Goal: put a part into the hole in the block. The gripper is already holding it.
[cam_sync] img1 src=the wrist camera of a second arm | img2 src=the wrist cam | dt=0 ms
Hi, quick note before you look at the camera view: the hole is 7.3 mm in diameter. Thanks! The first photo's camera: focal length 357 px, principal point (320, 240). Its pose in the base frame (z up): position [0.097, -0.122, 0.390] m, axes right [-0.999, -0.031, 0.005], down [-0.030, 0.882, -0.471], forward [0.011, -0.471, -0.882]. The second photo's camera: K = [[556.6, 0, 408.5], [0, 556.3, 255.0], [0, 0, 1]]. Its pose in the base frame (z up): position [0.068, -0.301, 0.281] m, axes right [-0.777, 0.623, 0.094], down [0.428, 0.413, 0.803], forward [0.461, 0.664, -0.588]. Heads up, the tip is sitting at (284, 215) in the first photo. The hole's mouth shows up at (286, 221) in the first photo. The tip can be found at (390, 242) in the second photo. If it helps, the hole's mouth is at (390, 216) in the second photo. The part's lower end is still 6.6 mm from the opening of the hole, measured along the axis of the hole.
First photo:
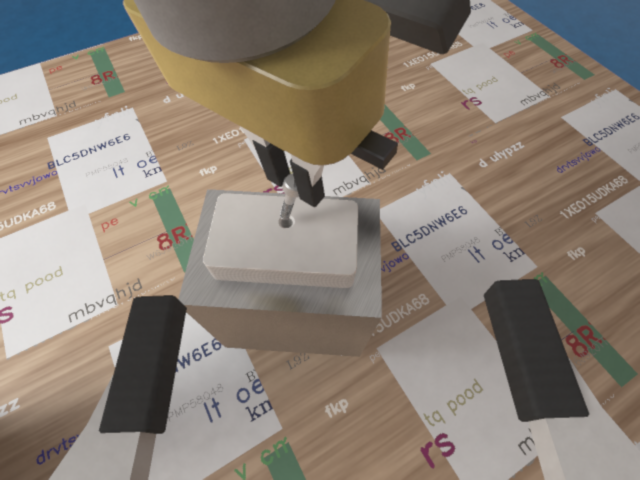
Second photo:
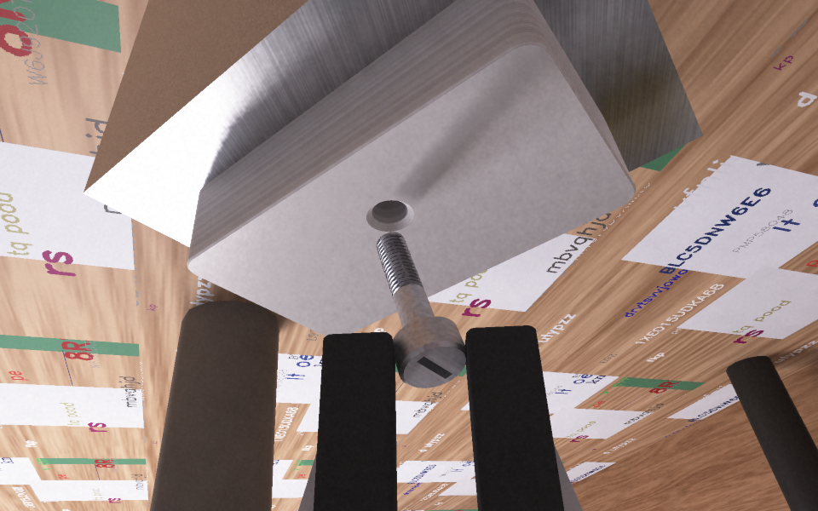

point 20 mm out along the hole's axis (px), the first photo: (283, 202)
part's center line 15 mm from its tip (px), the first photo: (289, 200)
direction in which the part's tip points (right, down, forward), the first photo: [-0.26, 0.50, 0.83]
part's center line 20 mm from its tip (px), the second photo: (416, 316)
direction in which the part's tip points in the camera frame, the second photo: [-0.25, -0.65, 0.72]
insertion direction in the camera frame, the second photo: [-0.09, -0.80, 0.59]
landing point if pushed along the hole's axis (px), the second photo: (387, 217)
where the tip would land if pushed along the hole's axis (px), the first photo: (285, 221)

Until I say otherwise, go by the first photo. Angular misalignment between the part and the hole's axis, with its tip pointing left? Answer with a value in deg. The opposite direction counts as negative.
+15

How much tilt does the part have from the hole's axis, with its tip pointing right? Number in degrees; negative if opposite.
-15

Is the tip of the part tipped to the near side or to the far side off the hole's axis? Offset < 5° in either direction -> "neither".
neither
